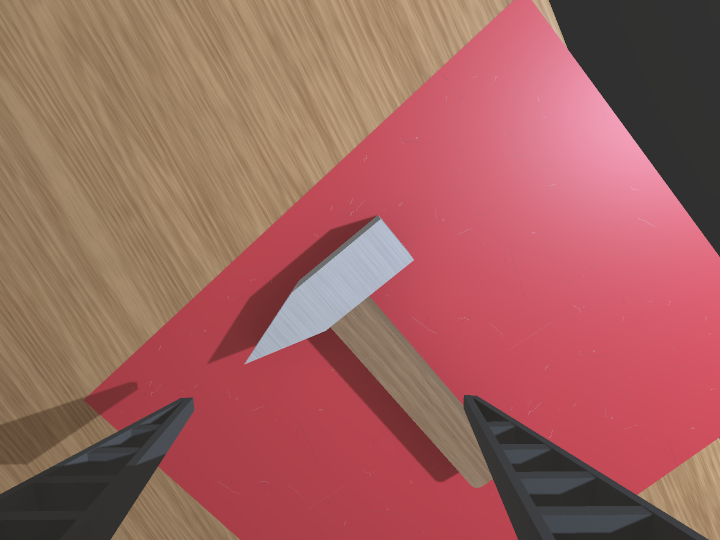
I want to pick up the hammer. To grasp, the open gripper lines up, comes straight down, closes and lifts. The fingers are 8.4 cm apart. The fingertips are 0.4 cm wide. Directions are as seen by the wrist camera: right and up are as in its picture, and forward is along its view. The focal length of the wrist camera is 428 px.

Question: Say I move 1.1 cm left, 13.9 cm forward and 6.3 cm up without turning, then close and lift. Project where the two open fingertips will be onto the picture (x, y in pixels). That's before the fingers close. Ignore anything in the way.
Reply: [261, 237] and [393, 236]

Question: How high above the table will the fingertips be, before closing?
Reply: 1.4 cm

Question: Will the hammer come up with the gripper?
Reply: No.

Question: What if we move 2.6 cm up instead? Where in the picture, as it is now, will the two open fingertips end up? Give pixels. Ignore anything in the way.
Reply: [193, 321] and [463, 319]

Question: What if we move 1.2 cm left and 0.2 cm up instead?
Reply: [154, 396] and [424, 394]
